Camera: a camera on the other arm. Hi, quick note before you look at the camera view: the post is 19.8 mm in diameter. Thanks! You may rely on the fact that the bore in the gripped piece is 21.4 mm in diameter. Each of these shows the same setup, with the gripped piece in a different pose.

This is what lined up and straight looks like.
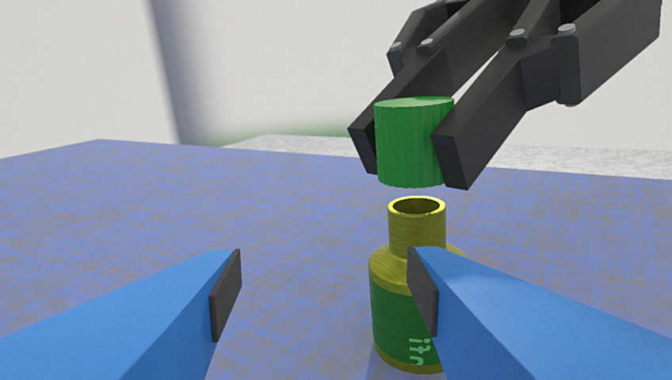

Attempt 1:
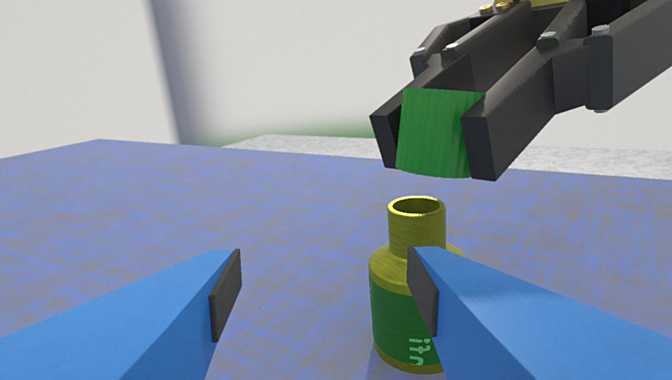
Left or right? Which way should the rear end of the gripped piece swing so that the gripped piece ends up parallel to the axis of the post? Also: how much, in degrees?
left, 8°
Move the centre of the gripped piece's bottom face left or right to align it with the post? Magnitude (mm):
left, 6 mm
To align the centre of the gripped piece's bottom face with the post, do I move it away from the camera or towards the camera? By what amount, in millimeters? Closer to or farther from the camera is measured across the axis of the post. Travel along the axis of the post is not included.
away, 4 mm

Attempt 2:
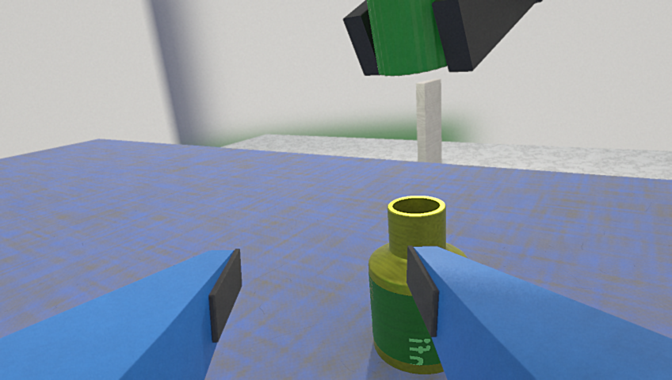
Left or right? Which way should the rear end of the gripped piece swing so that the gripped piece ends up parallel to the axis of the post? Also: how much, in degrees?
right, 6°
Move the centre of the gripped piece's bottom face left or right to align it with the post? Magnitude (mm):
left, 2 mm
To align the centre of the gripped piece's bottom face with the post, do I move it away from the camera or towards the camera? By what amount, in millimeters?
towards, 3 mm

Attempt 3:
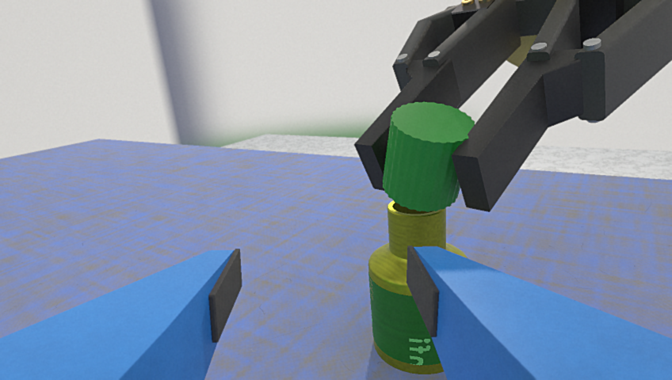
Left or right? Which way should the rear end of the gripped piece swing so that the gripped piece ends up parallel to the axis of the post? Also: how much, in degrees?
left, 10°
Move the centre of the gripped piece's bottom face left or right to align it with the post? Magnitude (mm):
left, 1 mm
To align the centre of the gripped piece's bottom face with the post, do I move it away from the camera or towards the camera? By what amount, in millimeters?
away, 1 mm

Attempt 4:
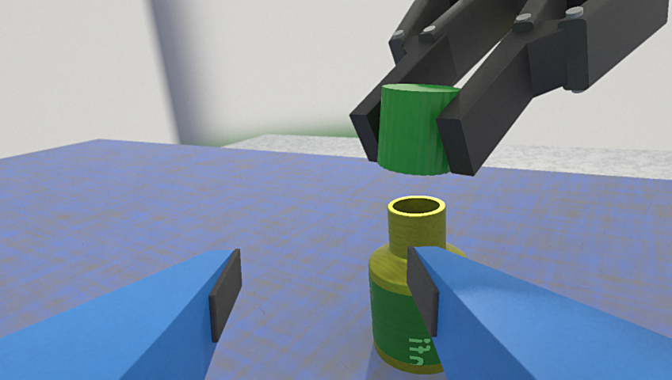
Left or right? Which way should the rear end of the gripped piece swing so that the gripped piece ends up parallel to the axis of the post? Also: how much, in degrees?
left, 7°
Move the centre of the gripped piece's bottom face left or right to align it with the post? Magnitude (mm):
0 mm
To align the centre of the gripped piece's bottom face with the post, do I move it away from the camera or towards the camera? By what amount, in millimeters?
0 mm

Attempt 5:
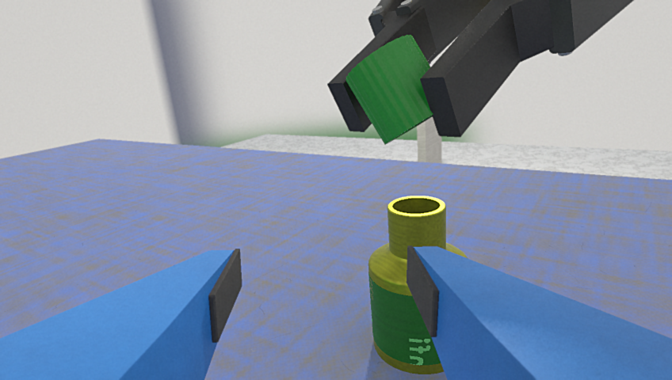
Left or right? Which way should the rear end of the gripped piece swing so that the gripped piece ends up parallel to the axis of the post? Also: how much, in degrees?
right, 29°
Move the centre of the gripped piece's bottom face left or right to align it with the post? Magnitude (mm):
left, 1 mm
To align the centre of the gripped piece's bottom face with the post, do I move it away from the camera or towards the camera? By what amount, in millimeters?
towards, 2 mm

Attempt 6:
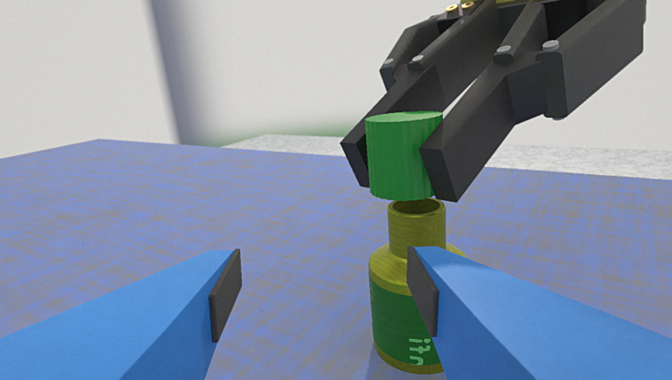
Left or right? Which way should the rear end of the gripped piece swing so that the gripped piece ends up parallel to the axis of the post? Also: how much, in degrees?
right, 1°
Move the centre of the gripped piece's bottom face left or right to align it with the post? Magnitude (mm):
right, 3 mm
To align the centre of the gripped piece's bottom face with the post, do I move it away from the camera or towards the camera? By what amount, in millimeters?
towards, 1 mm

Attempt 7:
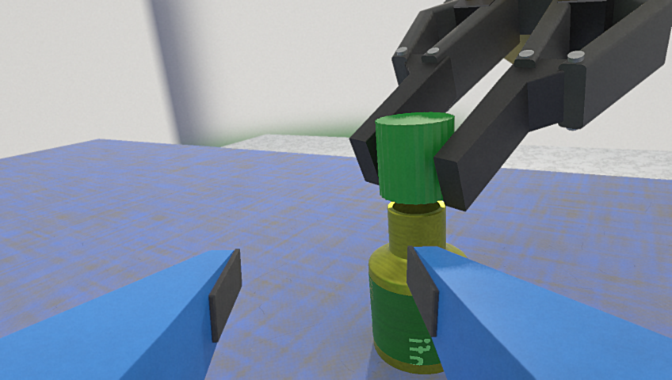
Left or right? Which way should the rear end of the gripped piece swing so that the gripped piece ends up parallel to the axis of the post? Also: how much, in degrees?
0°
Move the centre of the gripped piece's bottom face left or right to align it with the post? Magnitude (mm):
0 mm
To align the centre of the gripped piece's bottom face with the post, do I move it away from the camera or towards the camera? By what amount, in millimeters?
0 mm
